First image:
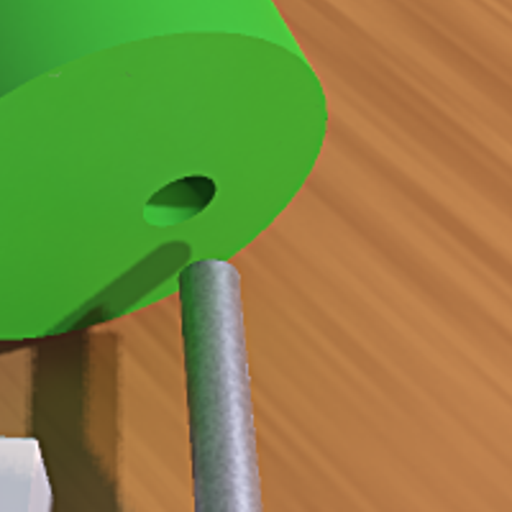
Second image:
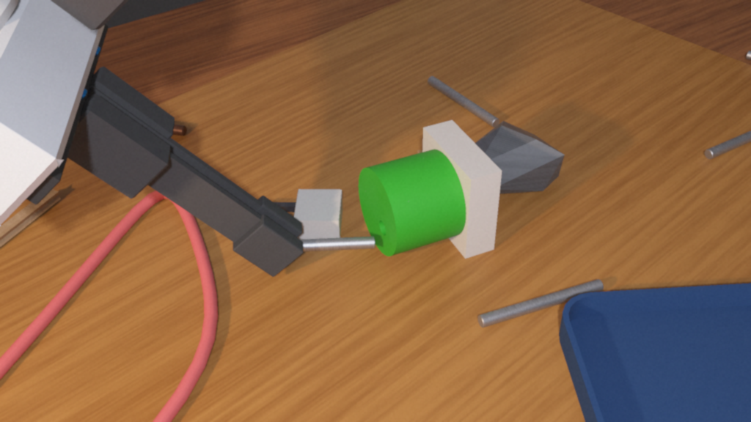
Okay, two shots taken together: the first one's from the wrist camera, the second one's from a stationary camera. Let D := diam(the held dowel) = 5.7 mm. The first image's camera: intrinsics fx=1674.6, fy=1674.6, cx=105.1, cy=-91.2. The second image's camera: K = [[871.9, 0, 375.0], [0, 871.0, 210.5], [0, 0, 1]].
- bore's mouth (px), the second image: [382, 228]
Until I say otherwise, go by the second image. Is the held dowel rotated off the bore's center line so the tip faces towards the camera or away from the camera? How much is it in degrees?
13° towards
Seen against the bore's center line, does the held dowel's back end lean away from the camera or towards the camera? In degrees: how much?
13° away
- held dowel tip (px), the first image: [208, 274]
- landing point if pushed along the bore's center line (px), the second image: [383, 239]
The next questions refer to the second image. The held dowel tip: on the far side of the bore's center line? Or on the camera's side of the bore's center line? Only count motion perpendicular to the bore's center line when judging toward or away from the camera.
far side
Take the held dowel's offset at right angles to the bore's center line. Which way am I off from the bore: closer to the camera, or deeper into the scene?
Deeper into the scene.
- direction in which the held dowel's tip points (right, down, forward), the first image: [-0.03, -0.72, 0.70]
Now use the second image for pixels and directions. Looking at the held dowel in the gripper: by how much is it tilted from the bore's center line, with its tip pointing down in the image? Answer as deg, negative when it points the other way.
14
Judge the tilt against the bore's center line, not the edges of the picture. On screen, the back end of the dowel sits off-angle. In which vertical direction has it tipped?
Up
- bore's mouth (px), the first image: [179, 201]
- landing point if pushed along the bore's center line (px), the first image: [189, 236]
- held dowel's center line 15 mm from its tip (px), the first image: [220, 421]
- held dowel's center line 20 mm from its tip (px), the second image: [331, 244]
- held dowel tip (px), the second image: [374, 242]
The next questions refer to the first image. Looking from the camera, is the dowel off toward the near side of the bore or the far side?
Far side
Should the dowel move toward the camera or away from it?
toward
